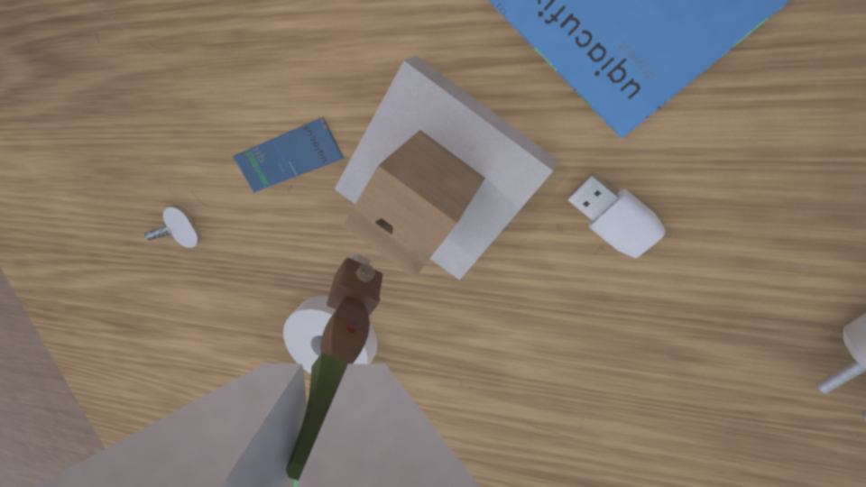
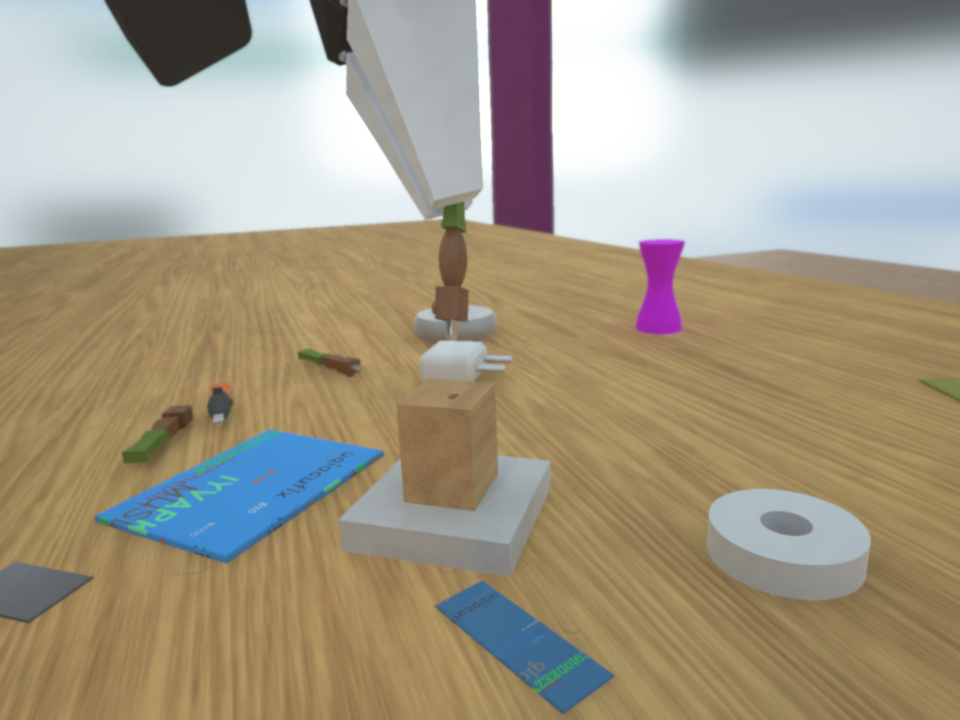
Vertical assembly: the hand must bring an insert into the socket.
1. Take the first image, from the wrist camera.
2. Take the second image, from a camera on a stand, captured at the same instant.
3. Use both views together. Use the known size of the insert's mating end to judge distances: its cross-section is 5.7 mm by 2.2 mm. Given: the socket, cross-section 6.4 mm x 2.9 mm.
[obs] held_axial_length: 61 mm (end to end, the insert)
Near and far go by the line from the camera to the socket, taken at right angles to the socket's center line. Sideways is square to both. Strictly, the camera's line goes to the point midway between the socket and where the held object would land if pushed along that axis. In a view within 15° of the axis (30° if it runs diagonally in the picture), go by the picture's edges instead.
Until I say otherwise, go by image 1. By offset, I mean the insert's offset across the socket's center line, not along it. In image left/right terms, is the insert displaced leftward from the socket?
No
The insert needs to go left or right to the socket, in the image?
Left
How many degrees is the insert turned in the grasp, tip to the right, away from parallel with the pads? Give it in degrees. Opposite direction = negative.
1.8
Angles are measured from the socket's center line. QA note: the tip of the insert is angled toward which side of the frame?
Left
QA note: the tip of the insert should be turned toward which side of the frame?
Right
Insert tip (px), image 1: (362, 259)
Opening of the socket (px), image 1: (385, 225)
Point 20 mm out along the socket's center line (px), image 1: (356, 258)
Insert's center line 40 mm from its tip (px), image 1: (335, 379)
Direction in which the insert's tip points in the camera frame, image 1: [0.03, -0.61, 0.79]
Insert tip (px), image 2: (451, 340)
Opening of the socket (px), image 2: (453, 396)
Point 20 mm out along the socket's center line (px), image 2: (450, 339)
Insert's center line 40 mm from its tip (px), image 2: (454, 221)
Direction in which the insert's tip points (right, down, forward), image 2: [-0.03, 1.00, -0.03]
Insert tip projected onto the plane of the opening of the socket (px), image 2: (453, 394)
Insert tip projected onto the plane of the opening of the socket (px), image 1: (389, 228)
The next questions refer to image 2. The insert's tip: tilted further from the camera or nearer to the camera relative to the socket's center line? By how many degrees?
Nearer, 17.5 degrees
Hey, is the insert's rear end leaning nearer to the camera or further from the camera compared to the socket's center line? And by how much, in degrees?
Further, 17.5 degrees
